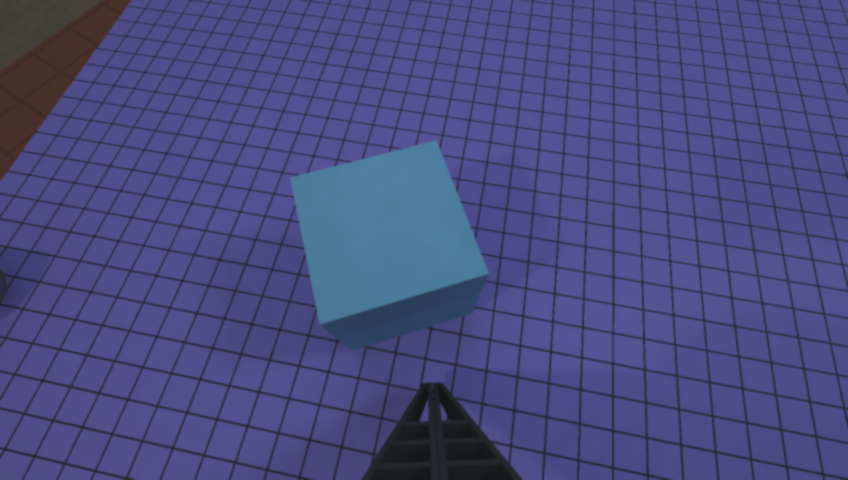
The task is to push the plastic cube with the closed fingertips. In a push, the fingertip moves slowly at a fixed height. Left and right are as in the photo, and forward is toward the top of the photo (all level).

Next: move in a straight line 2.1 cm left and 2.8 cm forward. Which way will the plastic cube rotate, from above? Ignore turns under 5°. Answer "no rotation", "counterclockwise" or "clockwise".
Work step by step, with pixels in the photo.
The push goes from (432, 390) to (375, 311).
In the photo, it goes mostly up.
The center of mass is at (390, 253). Projected to the push's height, it's at (393, 266).
The push's line passes left of the center of mass.
Pushing up, left of the center of mass, turns it clockwise.
Answer: clockwise

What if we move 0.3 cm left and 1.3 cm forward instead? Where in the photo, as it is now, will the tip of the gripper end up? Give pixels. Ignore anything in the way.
(424, 353)

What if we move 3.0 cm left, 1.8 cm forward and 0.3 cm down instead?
(351, 341)
